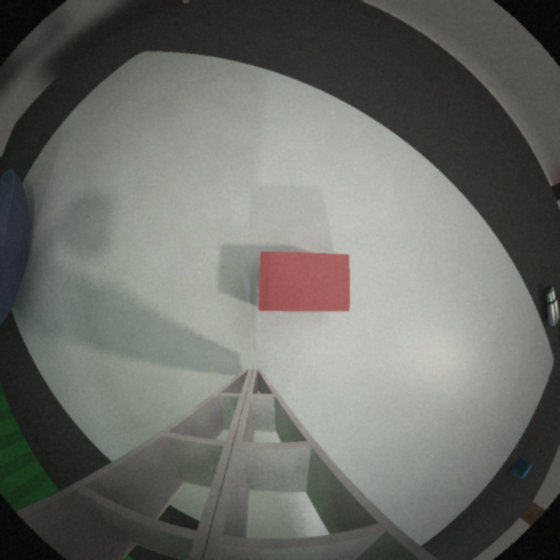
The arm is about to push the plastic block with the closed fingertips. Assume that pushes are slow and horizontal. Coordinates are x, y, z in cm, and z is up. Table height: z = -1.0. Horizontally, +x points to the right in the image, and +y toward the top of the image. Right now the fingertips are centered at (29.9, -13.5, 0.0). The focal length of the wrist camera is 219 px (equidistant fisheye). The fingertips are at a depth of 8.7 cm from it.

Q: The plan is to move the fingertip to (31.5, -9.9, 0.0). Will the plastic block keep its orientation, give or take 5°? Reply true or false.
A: false

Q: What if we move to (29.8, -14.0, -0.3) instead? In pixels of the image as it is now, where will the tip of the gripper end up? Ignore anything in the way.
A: (250, 386)
